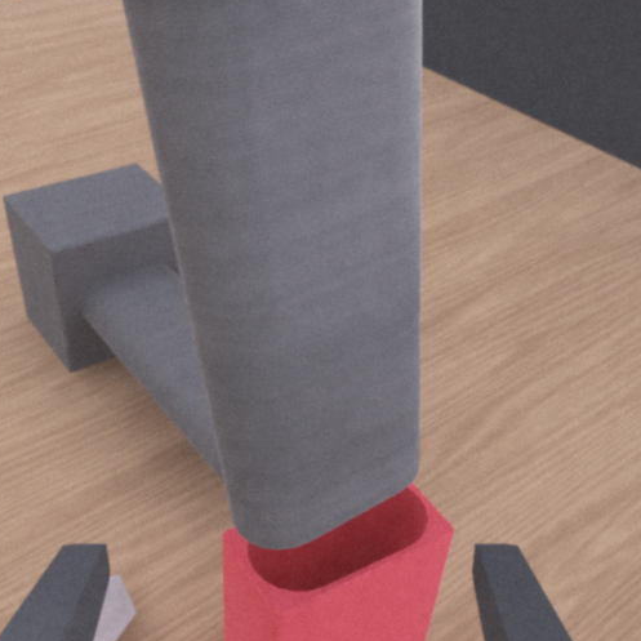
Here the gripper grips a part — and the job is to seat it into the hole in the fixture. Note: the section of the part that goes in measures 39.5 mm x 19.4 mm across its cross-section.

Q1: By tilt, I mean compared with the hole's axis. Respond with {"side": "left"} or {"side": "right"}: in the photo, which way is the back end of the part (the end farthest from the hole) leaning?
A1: {"side": "left"}
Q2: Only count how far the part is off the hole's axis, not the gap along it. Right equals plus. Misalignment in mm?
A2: -4 mm
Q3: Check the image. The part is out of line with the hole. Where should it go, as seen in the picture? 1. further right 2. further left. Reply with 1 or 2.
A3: 1
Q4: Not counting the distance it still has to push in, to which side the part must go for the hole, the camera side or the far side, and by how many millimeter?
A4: To the far side, 3 mm.
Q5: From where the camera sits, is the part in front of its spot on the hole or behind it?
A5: in front
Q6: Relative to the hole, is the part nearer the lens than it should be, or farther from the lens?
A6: Nearer
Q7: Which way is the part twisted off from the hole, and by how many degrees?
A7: Counterclockwise, 2°
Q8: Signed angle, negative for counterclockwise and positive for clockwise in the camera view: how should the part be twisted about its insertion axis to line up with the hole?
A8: 2°
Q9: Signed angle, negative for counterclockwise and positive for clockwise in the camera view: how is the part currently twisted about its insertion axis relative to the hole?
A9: -2°
